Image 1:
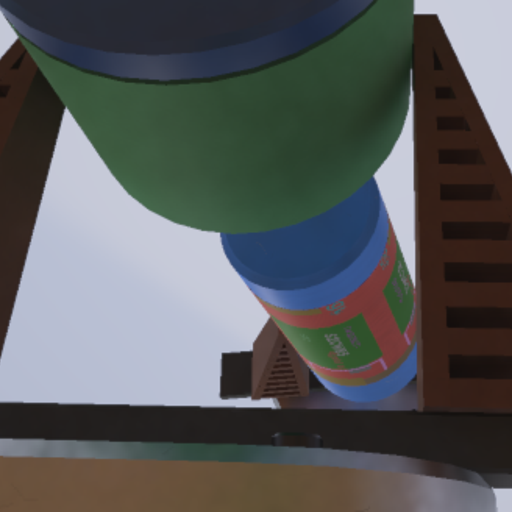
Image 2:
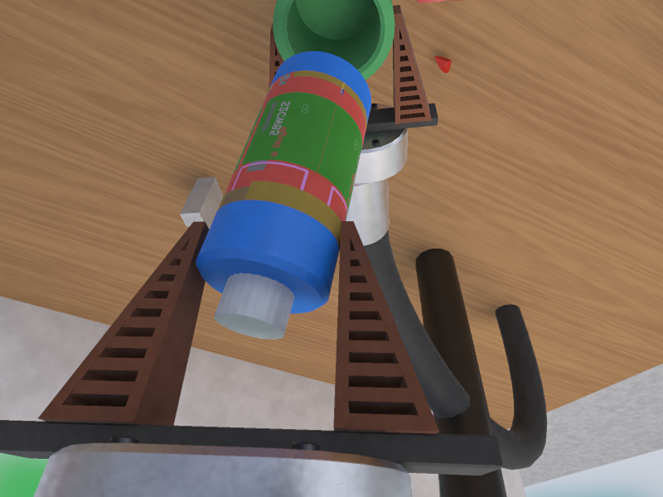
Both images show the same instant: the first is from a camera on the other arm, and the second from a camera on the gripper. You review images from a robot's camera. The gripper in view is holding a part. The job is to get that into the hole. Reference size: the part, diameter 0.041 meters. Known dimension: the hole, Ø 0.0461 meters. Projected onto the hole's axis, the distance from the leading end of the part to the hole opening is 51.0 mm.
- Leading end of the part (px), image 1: [296, 206]
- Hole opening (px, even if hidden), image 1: [254, 86]
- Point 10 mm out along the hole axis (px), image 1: [261, 113]
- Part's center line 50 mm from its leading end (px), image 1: [342, 291]
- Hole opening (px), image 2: [333, 33]
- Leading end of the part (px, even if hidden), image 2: [322, 95]
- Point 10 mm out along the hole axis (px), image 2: [332, 43]
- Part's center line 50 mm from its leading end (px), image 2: [293, 189]
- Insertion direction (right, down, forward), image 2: [0.04, -0.80, 0.59]
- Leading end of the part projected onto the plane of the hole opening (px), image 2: [328, 36]
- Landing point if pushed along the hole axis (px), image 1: [268, 92]

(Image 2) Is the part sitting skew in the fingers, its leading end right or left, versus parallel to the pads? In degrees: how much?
Right, 9.5°

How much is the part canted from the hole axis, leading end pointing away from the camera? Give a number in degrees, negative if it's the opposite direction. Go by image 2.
-7.5

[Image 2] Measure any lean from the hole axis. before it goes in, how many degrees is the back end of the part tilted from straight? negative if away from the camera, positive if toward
-7.5°

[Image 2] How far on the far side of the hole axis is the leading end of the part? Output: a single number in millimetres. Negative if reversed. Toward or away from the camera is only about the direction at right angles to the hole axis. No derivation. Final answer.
2.0

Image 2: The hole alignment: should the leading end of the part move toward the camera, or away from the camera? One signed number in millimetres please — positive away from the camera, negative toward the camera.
-2.0

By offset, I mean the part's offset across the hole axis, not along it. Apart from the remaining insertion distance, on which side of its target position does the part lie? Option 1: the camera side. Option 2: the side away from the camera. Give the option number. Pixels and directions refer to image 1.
1

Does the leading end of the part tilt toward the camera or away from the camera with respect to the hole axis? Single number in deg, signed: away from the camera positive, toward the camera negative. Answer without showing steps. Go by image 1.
8.1

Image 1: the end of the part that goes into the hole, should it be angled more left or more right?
right

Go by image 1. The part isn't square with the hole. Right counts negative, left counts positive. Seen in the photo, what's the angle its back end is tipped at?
-7.9°
